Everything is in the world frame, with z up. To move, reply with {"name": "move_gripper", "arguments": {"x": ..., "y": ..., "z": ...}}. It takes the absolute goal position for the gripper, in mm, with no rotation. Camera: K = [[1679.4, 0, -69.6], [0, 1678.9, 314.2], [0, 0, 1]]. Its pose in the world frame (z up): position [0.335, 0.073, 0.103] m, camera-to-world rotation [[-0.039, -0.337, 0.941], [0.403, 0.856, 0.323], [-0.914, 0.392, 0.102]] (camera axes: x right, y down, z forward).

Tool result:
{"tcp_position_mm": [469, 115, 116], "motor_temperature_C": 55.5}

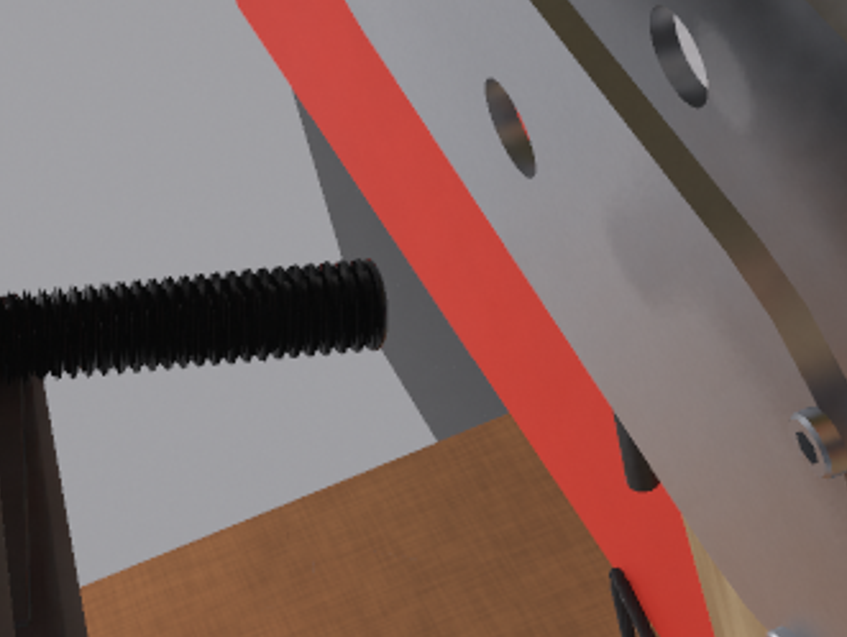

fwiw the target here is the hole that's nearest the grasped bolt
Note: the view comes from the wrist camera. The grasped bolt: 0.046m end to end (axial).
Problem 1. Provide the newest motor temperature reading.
55.5 C
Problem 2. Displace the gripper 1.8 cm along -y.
{"name": "move_gripper", "arguments": {"x": 469, "y": 97, "z": 116}}
